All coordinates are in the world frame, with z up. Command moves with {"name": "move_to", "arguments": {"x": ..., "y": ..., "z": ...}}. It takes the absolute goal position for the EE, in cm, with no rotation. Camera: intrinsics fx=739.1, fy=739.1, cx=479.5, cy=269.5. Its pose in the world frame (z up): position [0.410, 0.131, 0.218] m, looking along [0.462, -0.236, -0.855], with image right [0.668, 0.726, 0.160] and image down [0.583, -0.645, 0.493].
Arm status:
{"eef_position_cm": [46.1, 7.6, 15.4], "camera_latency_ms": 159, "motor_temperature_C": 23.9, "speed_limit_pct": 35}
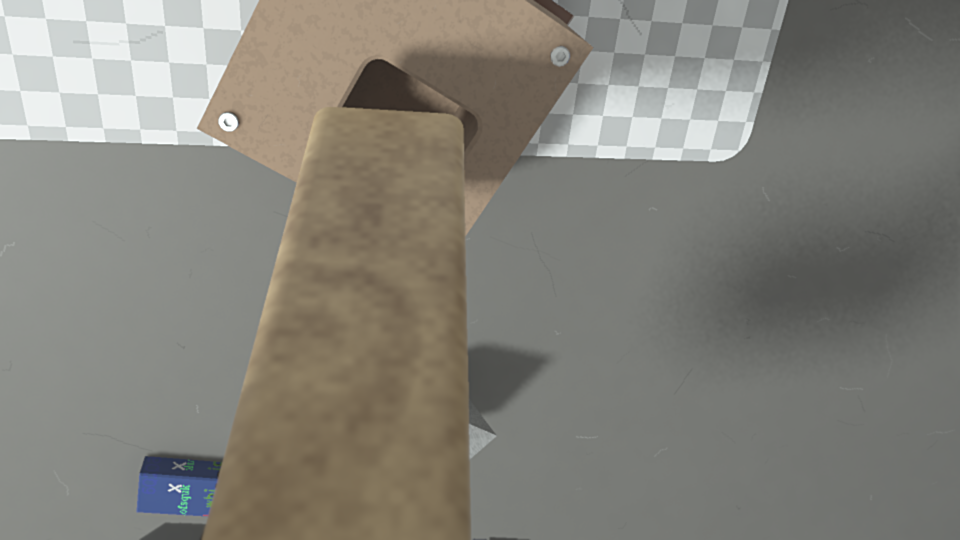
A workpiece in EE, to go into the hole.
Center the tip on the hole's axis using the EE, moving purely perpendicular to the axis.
{"name": "move_to", "arguments": {"x": 46.2, "y": 7.6, "z": 15.4}}
